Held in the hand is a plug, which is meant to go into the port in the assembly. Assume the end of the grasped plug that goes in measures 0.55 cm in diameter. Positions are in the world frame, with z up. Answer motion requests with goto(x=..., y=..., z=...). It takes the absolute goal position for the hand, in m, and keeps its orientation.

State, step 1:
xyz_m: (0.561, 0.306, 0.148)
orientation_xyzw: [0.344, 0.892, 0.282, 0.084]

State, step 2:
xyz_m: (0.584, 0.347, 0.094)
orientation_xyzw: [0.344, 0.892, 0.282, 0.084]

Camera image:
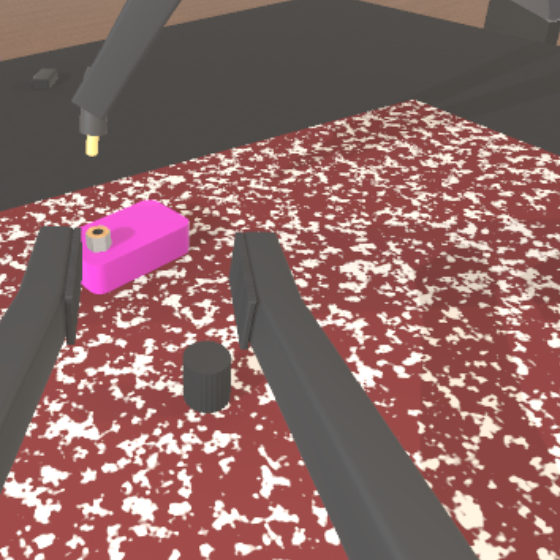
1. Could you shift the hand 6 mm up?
goto(x=0.584, y=0.347, z=0.100)

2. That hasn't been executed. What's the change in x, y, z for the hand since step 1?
(0.023, 0.041, -0.054)
